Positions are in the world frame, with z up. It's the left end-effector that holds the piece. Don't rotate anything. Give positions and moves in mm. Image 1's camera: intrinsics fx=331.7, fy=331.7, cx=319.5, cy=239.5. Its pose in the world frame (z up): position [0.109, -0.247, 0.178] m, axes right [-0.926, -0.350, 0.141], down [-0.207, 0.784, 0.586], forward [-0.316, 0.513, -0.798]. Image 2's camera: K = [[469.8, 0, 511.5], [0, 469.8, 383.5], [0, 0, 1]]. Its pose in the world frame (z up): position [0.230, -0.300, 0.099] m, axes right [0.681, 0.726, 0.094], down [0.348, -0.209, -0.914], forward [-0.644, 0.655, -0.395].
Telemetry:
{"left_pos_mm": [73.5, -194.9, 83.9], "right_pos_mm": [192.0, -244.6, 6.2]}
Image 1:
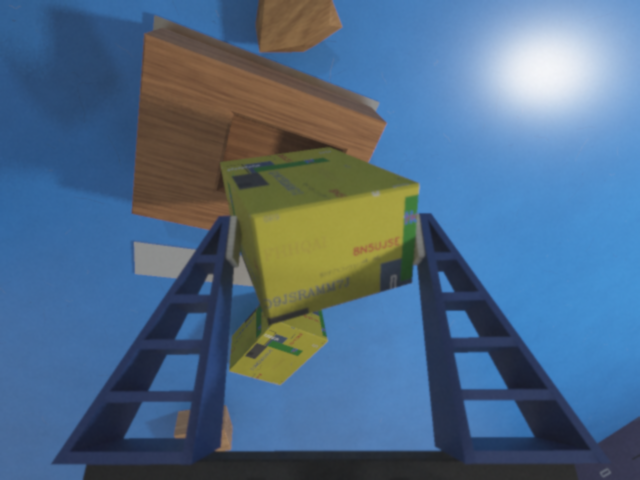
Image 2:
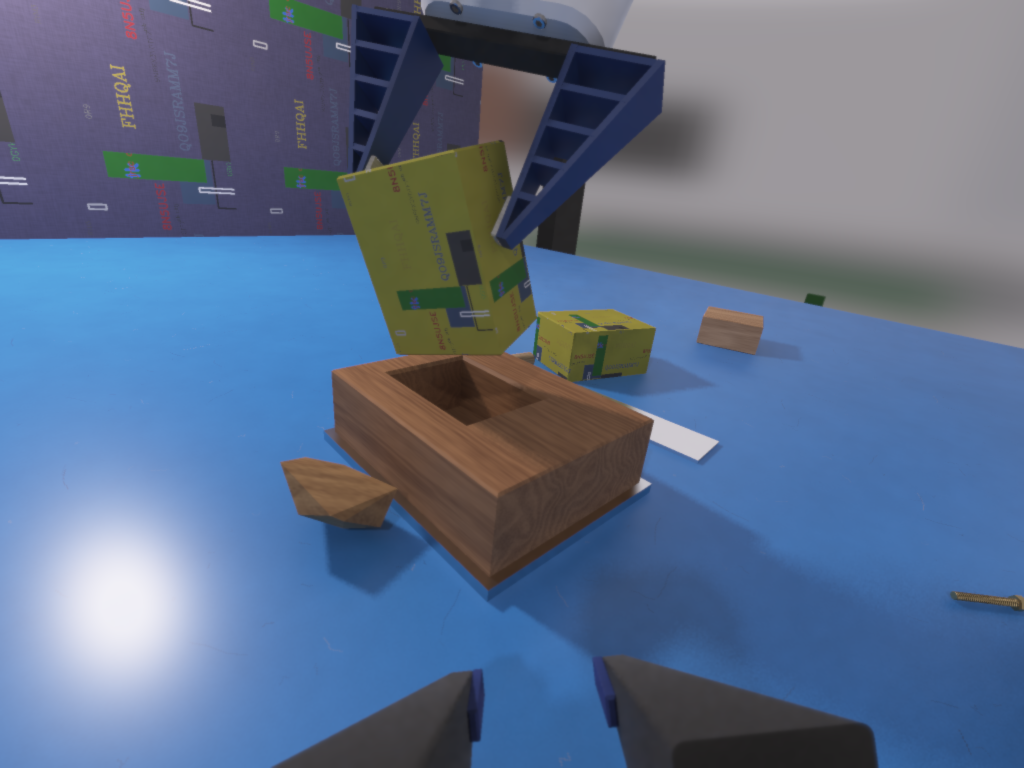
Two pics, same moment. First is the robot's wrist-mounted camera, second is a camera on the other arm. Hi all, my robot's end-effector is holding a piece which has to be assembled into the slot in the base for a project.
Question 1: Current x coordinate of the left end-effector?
73.5
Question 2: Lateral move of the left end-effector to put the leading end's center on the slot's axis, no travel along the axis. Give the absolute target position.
[73.5, -195.1, 83.9]
